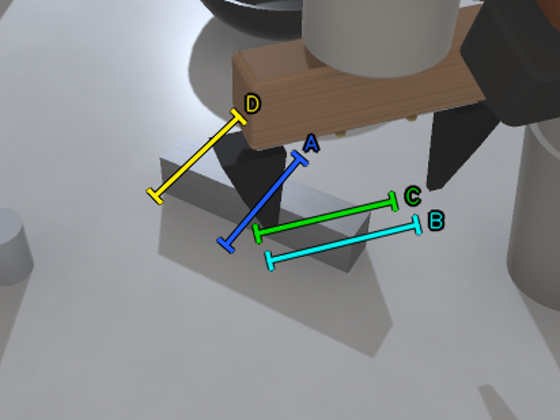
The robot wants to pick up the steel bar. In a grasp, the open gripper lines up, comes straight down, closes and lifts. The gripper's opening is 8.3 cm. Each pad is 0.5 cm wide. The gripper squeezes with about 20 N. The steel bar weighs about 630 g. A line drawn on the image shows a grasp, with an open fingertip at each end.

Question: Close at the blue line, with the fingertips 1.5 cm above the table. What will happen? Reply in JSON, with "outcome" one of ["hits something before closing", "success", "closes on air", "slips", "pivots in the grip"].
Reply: {"outcome": "success"}
